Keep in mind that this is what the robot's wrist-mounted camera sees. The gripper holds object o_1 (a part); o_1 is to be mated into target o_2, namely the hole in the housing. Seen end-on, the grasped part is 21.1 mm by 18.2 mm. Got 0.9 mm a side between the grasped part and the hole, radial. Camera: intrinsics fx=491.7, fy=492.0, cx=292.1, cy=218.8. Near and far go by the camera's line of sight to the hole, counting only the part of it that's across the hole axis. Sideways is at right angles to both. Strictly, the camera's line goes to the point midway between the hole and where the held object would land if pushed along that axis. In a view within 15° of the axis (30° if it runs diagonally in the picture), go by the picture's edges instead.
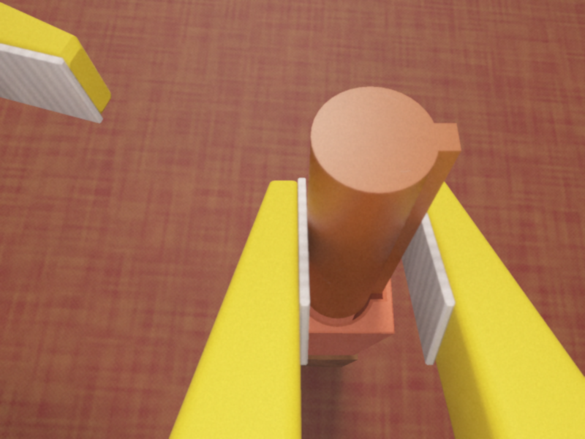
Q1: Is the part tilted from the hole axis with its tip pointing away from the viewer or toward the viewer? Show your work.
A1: Tip at (336, 284)
50 mm back along its center line: (359, 196)
If it were straight, that would be at (375, 219)
The difference has a component of 12.3 px away from the viewer
At about 5.25 px/mm, that's 12.3 / 5.25 = 2.3 mm
Its tail end leans asin(2.3 / 50) = 3° that way, so its tip points toward the viewer
Answer: toward
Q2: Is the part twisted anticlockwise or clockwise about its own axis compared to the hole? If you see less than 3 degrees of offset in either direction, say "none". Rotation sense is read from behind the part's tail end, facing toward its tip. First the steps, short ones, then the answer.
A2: Across its tip, its midline runs from (296, 284) to (375, 284)
Matched to the hole, that would run from (296, 284) to (375, 284)
So it's rolled about 0°
Answer: none
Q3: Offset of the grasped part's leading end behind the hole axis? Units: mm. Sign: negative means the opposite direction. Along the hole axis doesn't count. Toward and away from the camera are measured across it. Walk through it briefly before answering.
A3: Tip at (336, 284), hole at (335, 286)
Gap along the axis ≈ 1.1 mm
Pushed straight in, it lands at (335, 285)
Its miss has a component of 0.3 px away from the viewer
Scale that way ≈ 3.59 px/mm
Offset = 0.3 / 3.59 = 0.1 mm
Answer: 0.1
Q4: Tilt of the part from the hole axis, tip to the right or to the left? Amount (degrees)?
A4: 5 degrees right
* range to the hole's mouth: 13.4 cm
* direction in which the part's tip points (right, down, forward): [0.00, 0.43, 0.90]
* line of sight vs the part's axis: 19 degrees
